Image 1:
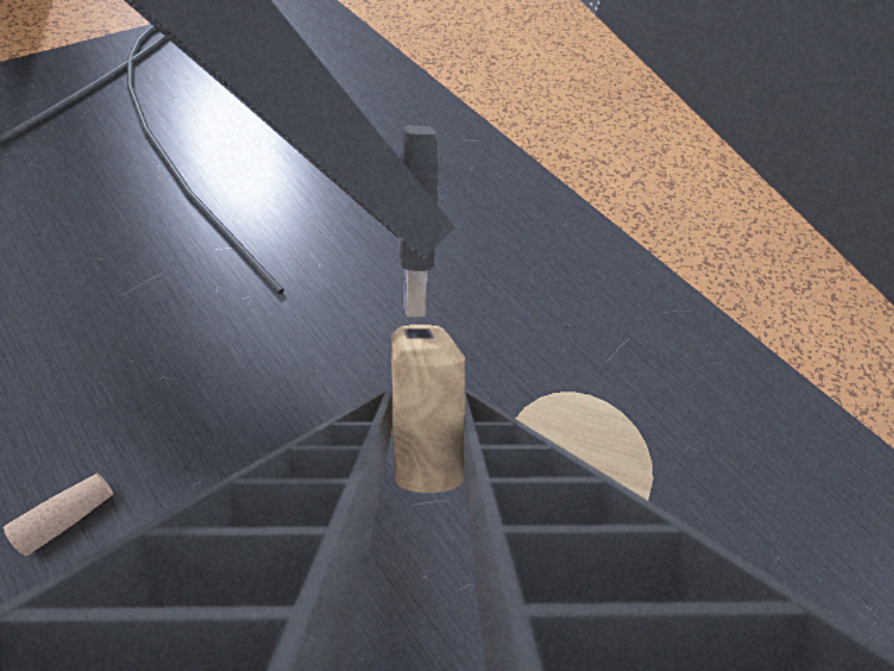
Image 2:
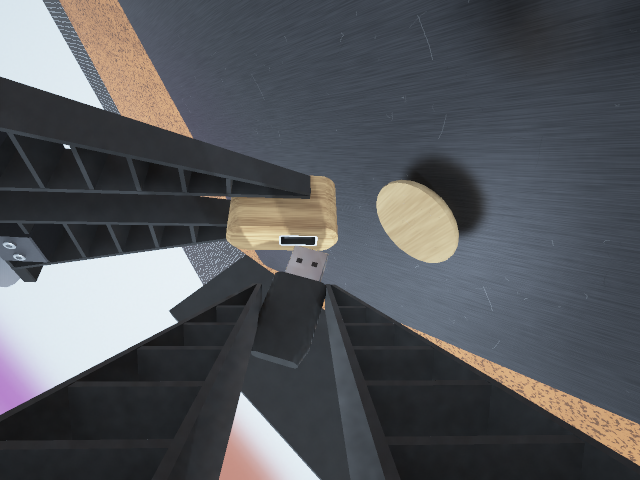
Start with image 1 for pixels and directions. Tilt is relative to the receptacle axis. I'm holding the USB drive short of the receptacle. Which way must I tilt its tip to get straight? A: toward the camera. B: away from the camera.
A
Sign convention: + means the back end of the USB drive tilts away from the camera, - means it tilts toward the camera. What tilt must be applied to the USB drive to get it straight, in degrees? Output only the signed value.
+17
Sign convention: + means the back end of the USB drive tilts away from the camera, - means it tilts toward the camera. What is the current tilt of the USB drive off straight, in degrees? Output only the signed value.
-17
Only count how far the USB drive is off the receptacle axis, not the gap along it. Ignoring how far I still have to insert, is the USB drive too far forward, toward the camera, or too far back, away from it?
It's too far back.
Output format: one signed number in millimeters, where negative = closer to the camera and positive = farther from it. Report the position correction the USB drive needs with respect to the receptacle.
-4.7
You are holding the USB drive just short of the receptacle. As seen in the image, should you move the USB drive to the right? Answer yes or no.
Yes
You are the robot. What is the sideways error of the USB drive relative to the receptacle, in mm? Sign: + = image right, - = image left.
-1.0 mm
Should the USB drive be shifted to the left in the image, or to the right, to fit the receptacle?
It should be shifted to the right.
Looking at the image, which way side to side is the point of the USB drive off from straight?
Left
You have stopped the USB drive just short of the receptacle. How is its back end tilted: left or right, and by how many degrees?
Right, 2°
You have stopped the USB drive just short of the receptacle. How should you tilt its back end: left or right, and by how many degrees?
Left, 2°
